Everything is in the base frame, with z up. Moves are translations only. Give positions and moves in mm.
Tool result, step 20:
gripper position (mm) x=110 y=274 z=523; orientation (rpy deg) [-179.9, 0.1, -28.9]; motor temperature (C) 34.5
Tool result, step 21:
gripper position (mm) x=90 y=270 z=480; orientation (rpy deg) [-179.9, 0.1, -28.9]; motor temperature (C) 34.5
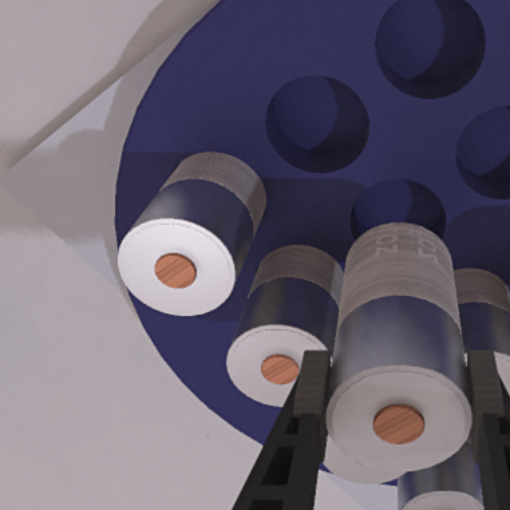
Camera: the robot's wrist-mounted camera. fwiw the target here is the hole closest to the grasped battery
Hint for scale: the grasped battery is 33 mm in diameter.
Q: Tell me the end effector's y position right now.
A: 270
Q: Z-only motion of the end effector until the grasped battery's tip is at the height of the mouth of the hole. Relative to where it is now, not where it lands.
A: x=0 y=0 z=-29
